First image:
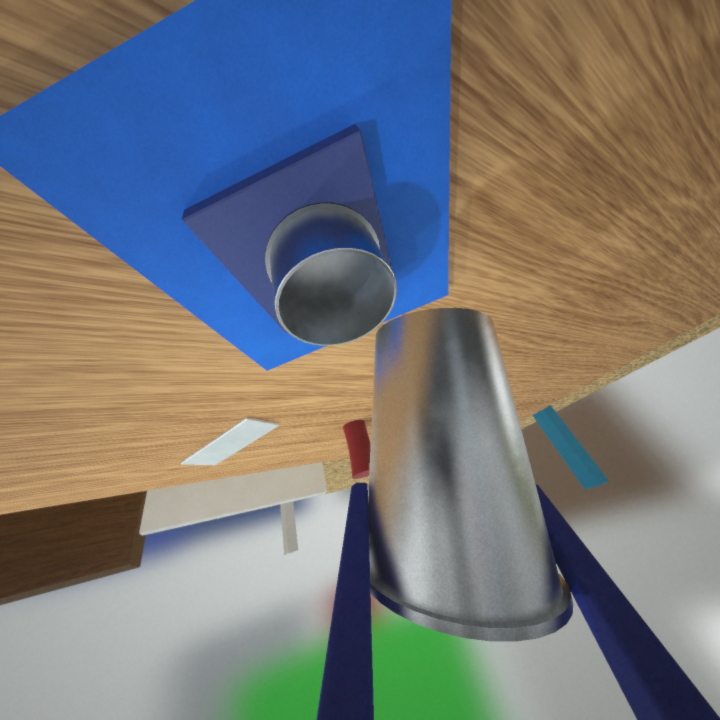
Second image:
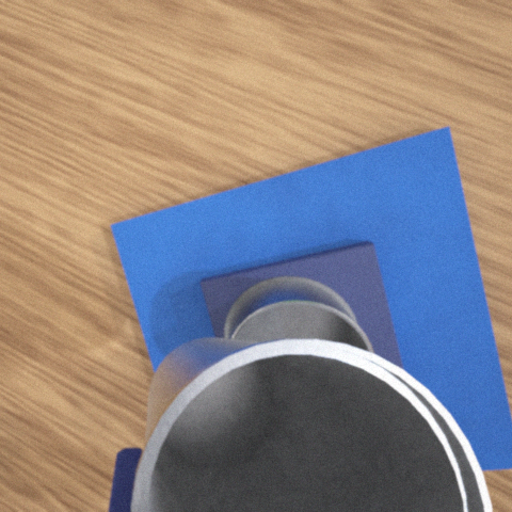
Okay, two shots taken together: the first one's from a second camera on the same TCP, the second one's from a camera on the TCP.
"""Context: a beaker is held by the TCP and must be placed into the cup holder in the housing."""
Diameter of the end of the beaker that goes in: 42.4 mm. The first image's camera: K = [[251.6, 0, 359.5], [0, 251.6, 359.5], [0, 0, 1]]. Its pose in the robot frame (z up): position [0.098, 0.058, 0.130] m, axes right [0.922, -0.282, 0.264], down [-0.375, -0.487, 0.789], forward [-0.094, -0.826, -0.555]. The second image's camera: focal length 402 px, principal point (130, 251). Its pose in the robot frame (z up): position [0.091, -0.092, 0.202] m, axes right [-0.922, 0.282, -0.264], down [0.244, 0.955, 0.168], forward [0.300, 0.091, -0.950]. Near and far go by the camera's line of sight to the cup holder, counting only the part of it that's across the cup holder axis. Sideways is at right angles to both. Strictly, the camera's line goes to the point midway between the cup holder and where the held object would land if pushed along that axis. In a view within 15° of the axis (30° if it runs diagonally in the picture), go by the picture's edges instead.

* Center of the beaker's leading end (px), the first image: (431, 335)
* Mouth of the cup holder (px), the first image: (339, 306)
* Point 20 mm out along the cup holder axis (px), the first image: (350, 341)
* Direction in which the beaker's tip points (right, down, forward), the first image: [0.00, -0.95, 0.31]
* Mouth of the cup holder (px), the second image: (298, 368)
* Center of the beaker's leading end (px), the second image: (212, 402)
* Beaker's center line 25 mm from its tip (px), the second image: (231, 425)
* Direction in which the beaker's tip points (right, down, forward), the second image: [0.00, 0.13, 0.99]
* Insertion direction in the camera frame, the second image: [0.26, -0.17, 0.95]
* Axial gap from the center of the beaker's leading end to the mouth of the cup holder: 28 mm
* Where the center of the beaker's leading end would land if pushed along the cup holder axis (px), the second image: (217, 365)
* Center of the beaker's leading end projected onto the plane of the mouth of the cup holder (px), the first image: (404, 289)
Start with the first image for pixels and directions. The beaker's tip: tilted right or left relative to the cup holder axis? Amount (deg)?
20° right
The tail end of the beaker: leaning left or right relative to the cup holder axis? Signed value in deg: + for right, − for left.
-20
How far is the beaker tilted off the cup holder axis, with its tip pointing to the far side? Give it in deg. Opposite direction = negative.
-12
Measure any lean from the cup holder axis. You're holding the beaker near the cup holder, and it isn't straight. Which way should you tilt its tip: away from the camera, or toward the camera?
away
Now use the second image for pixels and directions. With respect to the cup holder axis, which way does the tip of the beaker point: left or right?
Left
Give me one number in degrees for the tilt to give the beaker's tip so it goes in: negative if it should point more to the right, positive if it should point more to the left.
-17°
